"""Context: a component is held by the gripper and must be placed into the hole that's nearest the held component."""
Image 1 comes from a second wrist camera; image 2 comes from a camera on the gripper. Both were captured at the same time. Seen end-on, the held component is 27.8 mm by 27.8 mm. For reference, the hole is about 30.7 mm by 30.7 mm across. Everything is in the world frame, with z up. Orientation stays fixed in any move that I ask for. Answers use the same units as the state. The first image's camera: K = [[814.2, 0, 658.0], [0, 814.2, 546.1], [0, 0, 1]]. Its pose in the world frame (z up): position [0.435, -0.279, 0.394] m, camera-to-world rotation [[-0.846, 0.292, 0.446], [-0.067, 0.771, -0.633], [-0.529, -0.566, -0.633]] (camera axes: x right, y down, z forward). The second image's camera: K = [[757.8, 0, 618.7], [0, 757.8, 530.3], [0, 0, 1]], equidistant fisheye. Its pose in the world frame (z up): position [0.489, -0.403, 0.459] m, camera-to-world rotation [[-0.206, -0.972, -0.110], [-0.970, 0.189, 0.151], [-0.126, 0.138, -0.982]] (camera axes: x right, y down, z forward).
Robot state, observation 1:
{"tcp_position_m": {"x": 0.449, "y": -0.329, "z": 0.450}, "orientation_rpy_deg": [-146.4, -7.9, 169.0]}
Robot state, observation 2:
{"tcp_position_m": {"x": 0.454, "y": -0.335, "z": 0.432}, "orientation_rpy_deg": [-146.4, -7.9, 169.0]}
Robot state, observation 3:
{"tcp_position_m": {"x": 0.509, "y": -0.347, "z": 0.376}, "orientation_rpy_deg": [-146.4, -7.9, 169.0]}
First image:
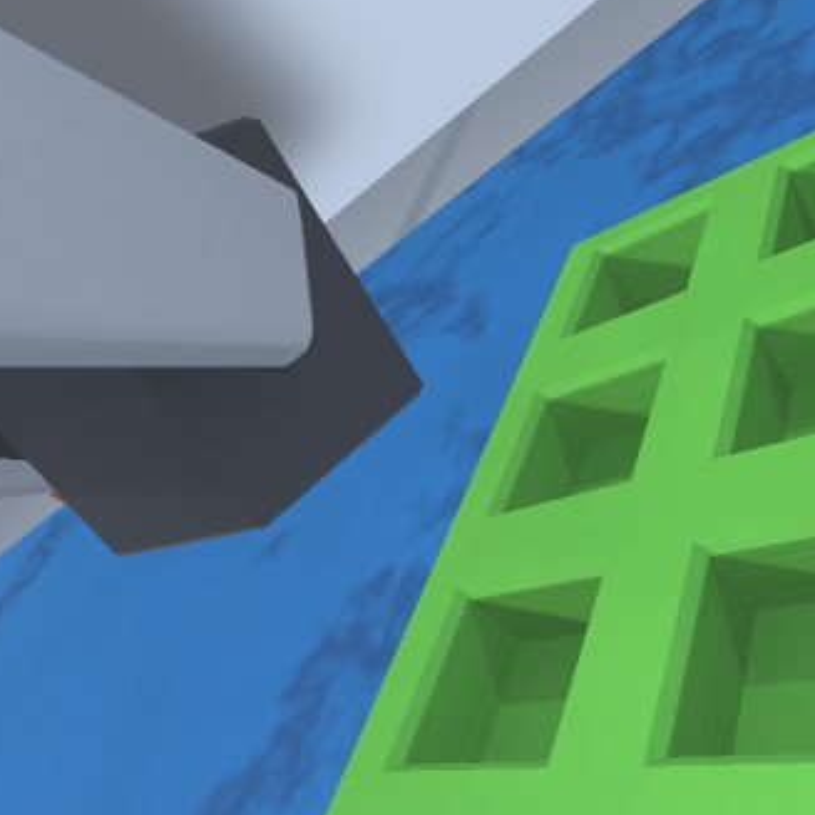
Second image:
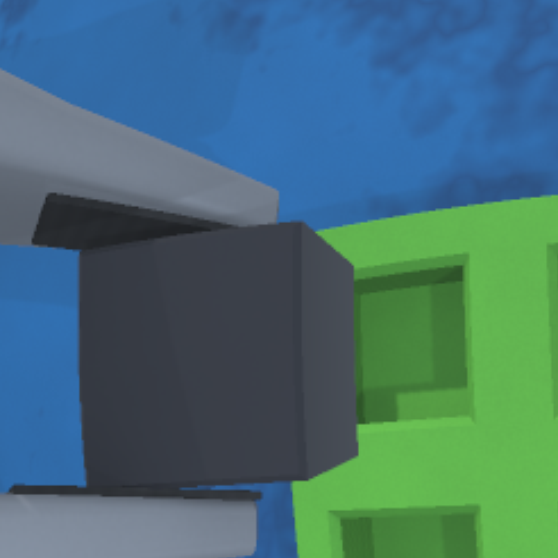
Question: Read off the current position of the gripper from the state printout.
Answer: {"x": 0.509, "y": -0.347, "z": 0.376}

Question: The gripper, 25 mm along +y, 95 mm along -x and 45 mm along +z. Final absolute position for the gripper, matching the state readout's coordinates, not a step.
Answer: {"x": 0.414, "y": -0.322, "z": 0.421}

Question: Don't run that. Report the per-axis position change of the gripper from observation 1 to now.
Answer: {"x": 0.060, "y": -0.018, "z": -0.074}
